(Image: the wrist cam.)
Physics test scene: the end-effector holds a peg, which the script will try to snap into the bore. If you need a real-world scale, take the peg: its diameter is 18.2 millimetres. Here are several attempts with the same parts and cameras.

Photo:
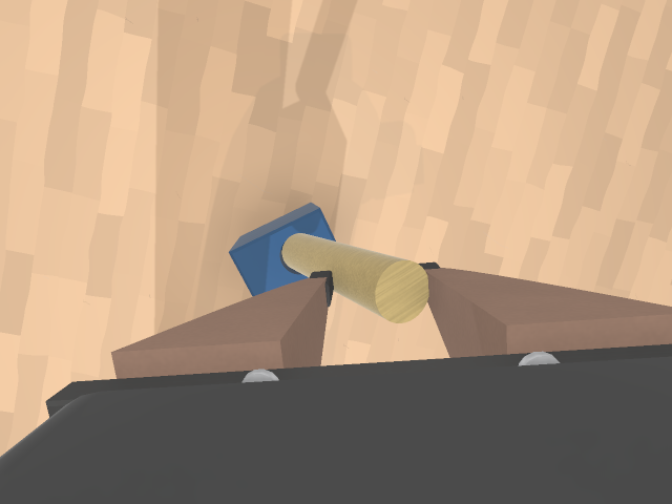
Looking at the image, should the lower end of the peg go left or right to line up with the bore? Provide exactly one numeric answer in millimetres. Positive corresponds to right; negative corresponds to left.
+0.7

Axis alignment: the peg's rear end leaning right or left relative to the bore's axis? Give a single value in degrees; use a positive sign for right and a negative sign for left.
+16

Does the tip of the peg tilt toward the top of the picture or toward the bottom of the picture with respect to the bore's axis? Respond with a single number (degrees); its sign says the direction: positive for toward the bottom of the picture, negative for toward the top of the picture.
+2

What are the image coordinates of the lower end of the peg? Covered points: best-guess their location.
(300, 251)

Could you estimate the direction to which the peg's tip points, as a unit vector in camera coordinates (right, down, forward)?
[-0.40, -0.13, 0.91]

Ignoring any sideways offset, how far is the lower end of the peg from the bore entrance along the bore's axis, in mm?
Can't tell exactly when looking along the axis: about 10 to 32 mm. A look from the side would settle it.

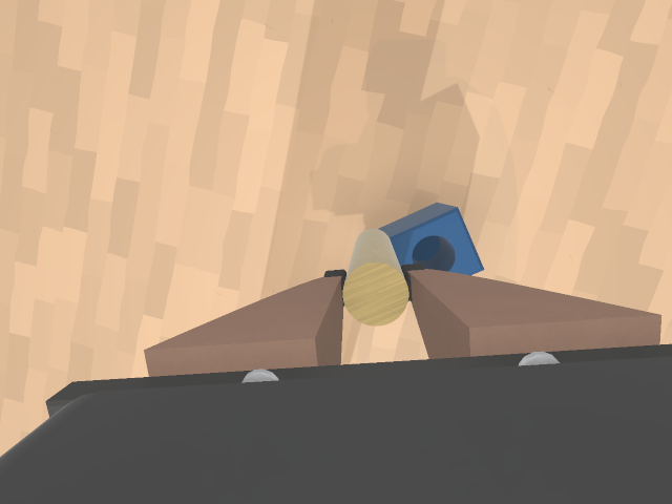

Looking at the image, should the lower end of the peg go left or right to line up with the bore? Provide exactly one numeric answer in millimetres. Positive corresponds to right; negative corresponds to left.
+29.9

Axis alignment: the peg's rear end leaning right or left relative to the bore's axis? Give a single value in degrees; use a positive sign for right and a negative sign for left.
0

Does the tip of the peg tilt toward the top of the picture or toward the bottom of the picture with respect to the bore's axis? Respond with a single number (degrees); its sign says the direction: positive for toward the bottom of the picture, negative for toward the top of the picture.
0

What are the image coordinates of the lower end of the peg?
(373, 246)

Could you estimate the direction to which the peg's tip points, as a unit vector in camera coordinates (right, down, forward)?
[0.08, -0.16, 0.98]

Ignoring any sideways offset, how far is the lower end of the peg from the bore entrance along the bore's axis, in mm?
Can't tell exactly when looking along the axis: about 0 to 17 mm. A look from the side would settle it.
